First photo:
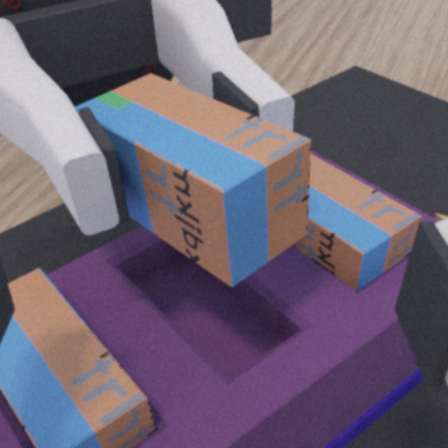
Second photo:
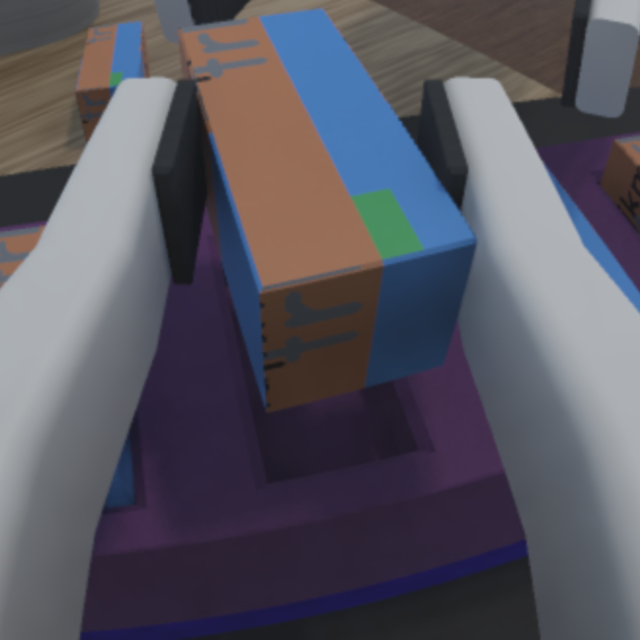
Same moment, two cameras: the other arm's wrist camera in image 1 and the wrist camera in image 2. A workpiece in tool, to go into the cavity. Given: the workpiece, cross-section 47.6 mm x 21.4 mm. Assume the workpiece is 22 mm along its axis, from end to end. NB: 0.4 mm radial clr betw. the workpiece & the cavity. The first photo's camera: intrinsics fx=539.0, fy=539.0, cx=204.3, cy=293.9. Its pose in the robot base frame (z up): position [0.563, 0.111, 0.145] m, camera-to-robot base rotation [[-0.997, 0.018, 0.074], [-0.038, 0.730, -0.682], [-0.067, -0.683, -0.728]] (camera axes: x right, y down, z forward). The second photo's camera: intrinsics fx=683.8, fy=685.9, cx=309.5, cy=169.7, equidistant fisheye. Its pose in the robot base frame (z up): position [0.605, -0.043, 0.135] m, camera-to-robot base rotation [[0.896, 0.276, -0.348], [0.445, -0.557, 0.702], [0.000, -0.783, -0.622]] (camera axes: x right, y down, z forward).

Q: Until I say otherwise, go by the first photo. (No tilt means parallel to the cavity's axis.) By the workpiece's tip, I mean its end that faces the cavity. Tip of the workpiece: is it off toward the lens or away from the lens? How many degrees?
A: Toward the lens, 2°
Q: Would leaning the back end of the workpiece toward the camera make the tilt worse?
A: No
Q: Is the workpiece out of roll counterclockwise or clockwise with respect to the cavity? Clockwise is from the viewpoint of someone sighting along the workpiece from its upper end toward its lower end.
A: Counterclockwise
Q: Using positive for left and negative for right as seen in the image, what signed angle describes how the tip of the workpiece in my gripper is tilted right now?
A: -2°
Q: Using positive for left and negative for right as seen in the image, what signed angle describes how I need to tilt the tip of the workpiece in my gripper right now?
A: 2°
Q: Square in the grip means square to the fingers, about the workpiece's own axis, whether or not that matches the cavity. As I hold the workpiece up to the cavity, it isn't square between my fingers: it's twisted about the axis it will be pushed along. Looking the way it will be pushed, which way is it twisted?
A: Counterclockwise
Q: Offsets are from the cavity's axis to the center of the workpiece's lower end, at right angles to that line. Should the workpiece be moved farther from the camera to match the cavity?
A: No
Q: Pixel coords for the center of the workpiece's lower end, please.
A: (193, 213)
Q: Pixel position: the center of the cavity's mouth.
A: (201, 290)
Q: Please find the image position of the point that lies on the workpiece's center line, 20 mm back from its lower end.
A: (182, 131)
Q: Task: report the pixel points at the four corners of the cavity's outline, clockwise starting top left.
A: (114, 260), (181, 224), (302, 324), (228, 375)
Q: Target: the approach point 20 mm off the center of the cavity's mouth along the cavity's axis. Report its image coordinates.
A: (195, 228)
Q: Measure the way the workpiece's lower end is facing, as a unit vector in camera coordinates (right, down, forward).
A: [0.10, 0.70, 0.70]
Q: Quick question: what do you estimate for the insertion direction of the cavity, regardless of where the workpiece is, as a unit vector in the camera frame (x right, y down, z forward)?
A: [0.07, 0.68, 0.73]
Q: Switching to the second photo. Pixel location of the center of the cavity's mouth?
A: (306, 332)
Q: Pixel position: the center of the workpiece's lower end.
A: (298, 244)
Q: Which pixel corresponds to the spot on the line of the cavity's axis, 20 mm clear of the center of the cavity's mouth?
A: (305, 243)
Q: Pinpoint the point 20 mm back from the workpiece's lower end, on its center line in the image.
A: (299, 126)
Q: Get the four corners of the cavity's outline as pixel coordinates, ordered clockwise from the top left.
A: (217, 240), (334, 222), (420, 444), (267, 478)
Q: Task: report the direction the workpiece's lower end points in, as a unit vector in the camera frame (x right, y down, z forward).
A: [-0.02, 0.75, 0.66]
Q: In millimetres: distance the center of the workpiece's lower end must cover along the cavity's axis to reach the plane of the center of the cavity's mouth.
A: 22.2 mm
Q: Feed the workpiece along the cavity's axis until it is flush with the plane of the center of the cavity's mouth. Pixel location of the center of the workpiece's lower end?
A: (300, 344)
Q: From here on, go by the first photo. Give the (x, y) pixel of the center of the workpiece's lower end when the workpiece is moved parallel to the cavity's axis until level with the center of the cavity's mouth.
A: (201, 282)
